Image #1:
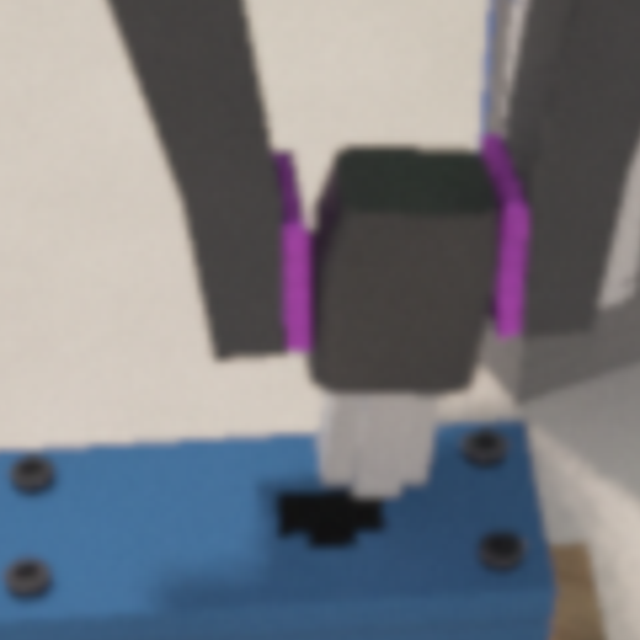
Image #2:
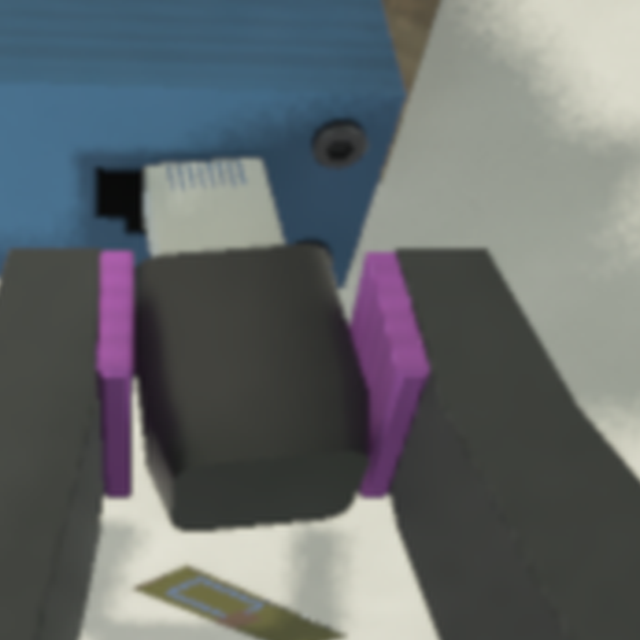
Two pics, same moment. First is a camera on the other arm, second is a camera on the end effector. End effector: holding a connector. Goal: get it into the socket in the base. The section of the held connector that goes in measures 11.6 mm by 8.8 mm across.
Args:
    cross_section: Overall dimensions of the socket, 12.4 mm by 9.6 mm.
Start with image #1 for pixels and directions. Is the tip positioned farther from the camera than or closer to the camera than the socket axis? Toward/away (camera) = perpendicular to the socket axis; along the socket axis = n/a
Farther

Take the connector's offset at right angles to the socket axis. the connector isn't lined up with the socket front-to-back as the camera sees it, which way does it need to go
forward, toward the camera

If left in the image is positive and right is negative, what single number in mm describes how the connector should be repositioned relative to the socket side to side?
+5 mm

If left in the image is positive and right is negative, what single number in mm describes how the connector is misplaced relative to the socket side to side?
-5 mm

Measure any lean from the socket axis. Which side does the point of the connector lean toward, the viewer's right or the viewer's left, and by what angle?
The viewer's left, 6°
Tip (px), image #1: (370, 464)
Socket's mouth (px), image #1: (330, 511)
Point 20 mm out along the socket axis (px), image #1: (328, 370)
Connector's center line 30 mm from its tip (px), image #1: (405, 234)
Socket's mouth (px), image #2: (151, 195)
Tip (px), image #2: (201, 186)
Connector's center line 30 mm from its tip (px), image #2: (253, 429)
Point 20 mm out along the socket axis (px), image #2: (152, 340)
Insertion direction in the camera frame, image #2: [0.00, -0.81, 0.59]
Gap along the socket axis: 3 mm
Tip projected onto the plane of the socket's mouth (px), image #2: (200, 166)
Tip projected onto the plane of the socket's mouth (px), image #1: (370, 483)

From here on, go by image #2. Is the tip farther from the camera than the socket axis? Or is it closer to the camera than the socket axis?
Closer
